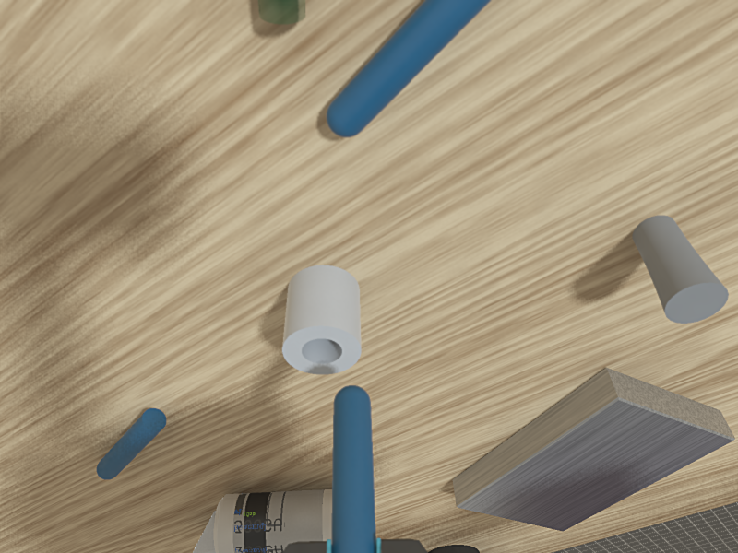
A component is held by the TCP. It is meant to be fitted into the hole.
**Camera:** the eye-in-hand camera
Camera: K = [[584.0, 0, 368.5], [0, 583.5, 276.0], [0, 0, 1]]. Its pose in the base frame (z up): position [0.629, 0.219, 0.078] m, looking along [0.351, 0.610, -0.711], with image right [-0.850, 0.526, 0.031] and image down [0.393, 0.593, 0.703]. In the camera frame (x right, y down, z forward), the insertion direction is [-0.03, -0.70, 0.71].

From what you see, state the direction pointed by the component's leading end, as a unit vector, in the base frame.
[0.00, 0.00, -1.00]
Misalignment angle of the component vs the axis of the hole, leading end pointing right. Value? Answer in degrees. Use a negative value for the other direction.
0
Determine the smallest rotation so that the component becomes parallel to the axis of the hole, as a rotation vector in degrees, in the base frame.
[0, 0, 0]
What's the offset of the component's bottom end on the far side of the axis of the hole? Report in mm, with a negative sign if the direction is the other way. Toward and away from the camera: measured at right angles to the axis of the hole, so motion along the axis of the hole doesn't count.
-4.6
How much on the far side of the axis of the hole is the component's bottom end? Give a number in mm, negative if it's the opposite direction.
-4.6
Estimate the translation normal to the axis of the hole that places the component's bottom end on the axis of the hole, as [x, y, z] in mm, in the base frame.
[8.6, -0.3, 0.0]
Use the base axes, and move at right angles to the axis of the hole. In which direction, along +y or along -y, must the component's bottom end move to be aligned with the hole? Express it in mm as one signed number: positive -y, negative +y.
0.3
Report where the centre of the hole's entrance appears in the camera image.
(321, 351)
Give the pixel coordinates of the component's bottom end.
(351, 388)
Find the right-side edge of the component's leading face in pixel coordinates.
(360, 388)
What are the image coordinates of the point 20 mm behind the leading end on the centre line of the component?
(353, 470)
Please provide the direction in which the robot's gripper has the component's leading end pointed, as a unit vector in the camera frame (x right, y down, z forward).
[-0.03, -0.70, 0.71]
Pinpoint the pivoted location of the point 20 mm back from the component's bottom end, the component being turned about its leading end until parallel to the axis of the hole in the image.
(353, 470)
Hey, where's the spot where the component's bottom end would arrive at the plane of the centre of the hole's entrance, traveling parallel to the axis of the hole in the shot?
(351, 340)
